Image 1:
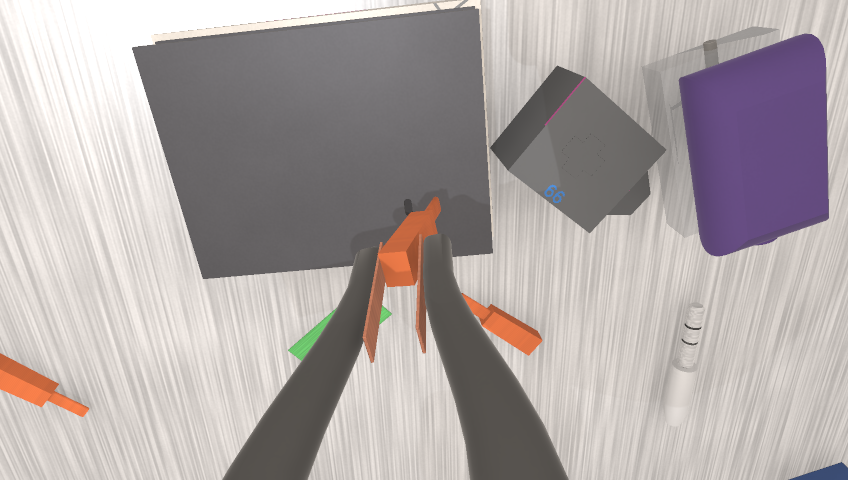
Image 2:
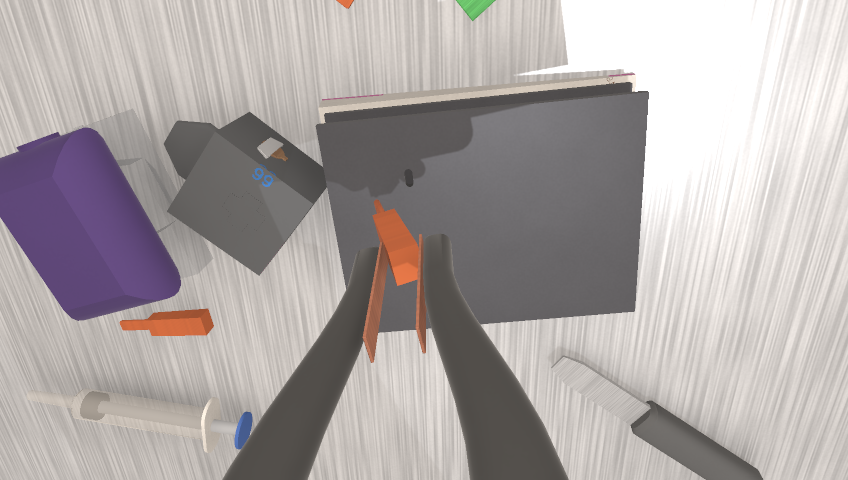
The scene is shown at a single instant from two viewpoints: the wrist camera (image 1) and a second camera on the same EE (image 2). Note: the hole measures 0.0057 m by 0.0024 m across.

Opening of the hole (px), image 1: (408, 207)
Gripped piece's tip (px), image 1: (437, 203)
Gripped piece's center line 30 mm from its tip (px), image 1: (408, 250)
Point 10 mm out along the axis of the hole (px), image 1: (407, 220)
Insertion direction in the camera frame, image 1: [0.01, -0.42, 0.91]
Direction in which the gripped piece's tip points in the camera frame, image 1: [0.26, -0.43, 0.86]
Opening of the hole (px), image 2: (409, 178)
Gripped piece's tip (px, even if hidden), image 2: (377, 206)
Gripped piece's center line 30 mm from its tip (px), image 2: (398, 247)
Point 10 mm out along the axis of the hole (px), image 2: (407, 189)
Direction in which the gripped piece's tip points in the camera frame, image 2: [-0.24, -0.39, 0.89]
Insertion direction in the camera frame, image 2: [0.01, -0.42, 0.91]
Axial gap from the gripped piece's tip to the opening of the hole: 1.0 cm
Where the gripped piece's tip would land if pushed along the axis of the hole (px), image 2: (380, 194)
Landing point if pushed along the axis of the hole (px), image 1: (436, 191)

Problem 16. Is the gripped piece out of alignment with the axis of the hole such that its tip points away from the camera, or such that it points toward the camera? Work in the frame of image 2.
Away

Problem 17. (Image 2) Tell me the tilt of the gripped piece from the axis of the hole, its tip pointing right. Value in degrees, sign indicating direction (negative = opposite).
-14

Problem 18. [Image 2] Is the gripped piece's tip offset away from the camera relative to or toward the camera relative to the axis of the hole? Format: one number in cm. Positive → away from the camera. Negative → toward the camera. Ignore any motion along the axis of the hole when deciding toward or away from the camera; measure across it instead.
+0.7

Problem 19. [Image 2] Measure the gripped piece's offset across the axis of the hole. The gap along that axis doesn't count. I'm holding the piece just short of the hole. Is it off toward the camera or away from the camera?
It's off away from the camera.

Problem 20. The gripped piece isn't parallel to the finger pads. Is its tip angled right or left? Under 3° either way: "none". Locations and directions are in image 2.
Left

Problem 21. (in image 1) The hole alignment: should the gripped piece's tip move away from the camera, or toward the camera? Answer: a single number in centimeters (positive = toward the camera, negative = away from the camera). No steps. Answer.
-0.5

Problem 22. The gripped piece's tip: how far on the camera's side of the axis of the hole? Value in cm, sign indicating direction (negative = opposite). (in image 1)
+0.5
